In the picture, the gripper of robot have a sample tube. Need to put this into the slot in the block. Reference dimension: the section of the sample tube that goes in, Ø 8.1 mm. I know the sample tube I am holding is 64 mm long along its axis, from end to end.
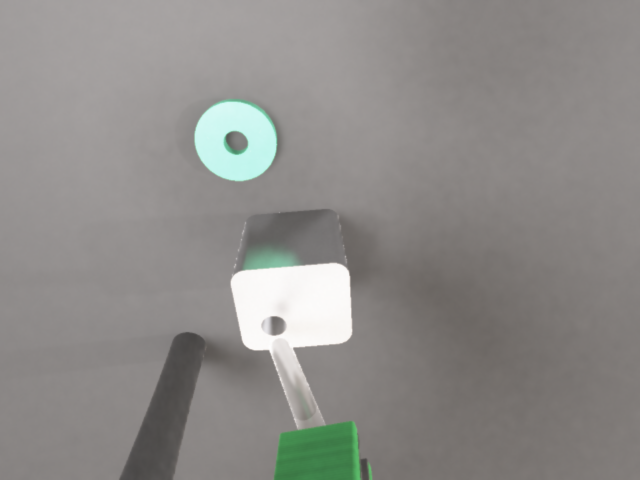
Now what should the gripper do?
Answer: Tilt the sample tube's tail end 16 degrees to the left and 6 degrees further from the camera, pivoting on its tip. Move the sample tube 2.3 mm to the left. Then guide it straight in.
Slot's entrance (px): (274, 326)
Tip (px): (278, 343)
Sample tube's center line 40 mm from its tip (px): (309, 422)
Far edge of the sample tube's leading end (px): (278, 350)
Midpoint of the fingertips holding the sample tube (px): (326, 452)
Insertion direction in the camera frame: [-0.04, -0.48, 0.88]
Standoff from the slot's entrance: 10.2 mm
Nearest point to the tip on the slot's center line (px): (272, 343)
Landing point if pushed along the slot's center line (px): (279, 325)
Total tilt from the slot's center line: 17 degrees
